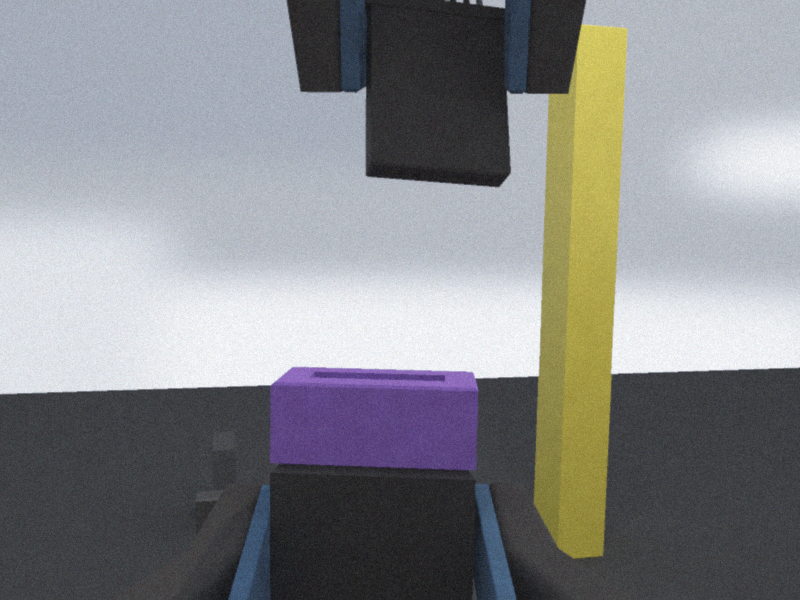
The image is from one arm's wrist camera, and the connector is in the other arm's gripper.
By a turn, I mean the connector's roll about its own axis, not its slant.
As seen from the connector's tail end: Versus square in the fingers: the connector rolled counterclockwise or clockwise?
Counterclockwise
